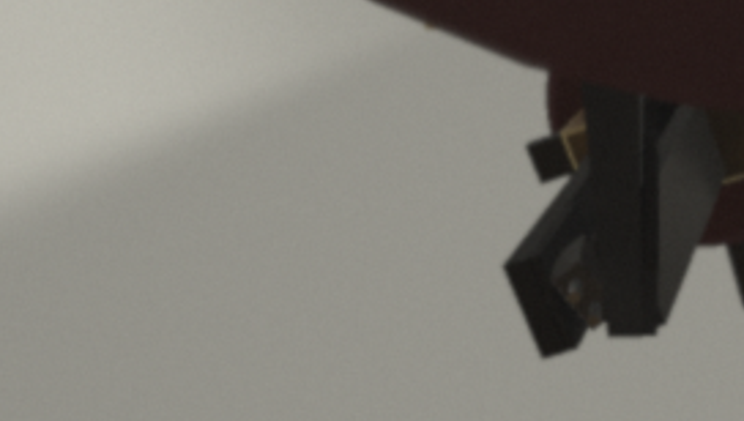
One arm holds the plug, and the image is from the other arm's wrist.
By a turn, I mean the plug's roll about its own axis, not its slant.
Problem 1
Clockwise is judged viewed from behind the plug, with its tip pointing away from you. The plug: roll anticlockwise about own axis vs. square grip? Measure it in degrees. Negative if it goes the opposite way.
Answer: -18

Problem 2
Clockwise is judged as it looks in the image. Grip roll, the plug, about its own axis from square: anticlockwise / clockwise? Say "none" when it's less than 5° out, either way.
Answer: anticlockwise

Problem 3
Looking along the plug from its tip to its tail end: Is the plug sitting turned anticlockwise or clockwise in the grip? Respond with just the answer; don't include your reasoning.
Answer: anticlockwise

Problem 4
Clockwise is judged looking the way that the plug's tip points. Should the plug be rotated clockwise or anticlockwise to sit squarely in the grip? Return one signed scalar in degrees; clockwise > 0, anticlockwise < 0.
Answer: -18
